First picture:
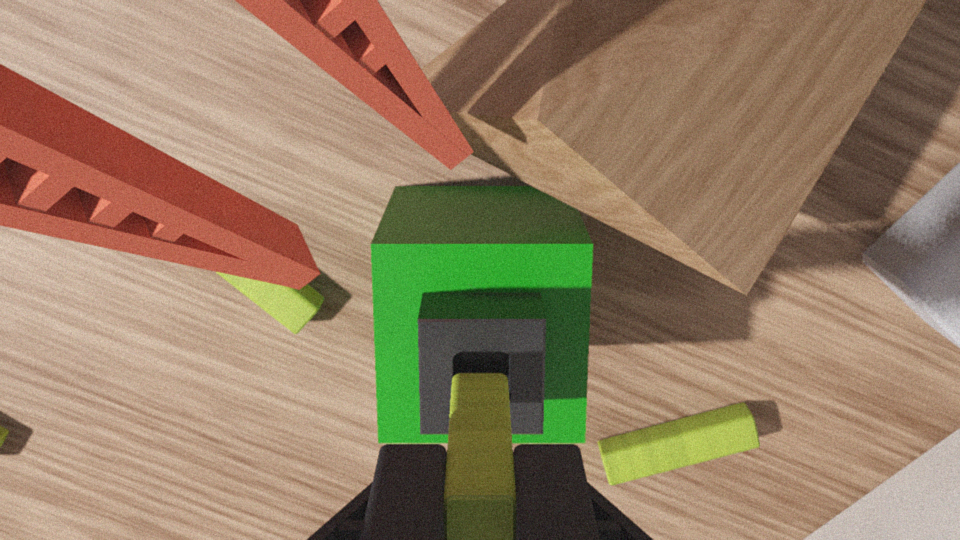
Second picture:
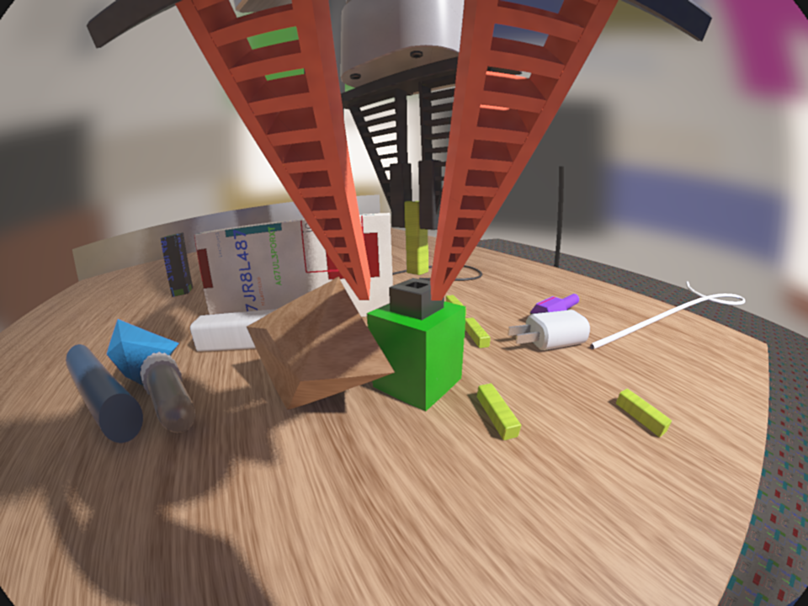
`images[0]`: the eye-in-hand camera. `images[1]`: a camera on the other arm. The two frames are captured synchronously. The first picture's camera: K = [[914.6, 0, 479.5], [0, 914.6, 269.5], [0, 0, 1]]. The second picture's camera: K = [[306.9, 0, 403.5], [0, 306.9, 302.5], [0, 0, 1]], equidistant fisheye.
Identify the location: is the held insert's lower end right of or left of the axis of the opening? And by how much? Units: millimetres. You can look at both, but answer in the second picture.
Right, 0.4 mm
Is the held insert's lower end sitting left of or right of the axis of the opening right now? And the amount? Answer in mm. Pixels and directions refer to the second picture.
Right, 0.4 mm
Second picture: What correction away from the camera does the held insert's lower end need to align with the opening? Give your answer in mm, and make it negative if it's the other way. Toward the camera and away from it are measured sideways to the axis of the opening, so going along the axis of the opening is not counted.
-0.1
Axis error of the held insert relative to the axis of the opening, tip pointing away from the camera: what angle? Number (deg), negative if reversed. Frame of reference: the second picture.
0
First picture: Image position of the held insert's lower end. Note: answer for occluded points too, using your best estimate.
x=479, y=397
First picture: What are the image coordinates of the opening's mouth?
x=481, y=378
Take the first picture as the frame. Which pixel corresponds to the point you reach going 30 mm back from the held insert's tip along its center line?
x=480, y=508
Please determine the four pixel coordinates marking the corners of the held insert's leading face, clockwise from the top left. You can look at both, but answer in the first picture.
x=454, y=374, x=505, y=374, x=504, y=420, x=455, y=420
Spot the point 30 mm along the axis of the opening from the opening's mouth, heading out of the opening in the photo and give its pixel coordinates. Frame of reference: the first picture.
x=482, y=478
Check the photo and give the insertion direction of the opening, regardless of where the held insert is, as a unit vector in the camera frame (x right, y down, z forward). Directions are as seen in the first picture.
[0.00, -0.30, 0.95]
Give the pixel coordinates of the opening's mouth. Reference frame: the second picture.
x=416, y=284
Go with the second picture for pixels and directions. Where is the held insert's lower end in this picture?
x=417, y=272
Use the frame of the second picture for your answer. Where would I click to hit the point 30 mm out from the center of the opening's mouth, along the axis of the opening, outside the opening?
x=415, y=223
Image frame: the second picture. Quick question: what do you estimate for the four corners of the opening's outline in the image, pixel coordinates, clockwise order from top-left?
x=403, y=285, x=414, y=281, x=429, y=284, x=418, y=288
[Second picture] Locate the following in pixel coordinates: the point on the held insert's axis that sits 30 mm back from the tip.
x=416, y=210
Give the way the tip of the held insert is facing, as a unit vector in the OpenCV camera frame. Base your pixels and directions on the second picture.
[0.03, 0.94, 0.35]
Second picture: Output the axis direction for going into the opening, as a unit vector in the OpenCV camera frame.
[0.03, 0.94, 0.35]
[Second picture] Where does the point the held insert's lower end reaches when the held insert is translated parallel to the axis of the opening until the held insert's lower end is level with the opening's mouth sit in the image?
x=417, y=284
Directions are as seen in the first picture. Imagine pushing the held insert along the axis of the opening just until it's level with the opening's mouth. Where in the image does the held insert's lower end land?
x=479, y=380
